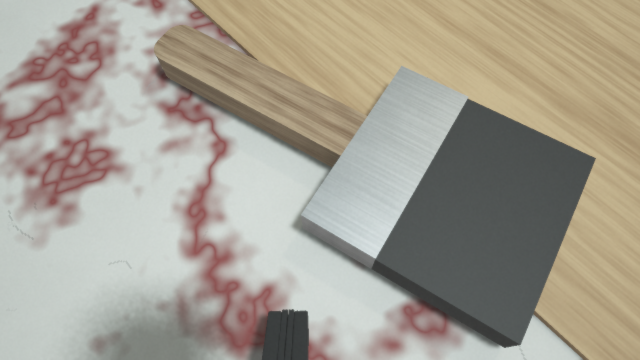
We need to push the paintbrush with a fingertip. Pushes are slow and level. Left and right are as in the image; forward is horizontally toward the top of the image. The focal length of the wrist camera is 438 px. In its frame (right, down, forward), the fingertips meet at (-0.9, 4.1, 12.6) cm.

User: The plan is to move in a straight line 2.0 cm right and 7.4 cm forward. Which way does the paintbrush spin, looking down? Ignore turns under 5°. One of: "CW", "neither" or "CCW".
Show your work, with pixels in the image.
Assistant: The push goes from (289, 321) to (351, 104).
In the image, it goes mostly up.
The center of mass is at (383, 159).
The push's line passes left of the center of mass.
Pushing up, left of the center of mass, turns it clockwise.
Answer: CW

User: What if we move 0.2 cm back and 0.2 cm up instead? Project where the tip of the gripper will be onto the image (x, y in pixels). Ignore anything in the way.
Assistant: (288, 327)

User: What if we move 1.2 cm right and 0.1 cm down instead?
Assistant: (331, 321)
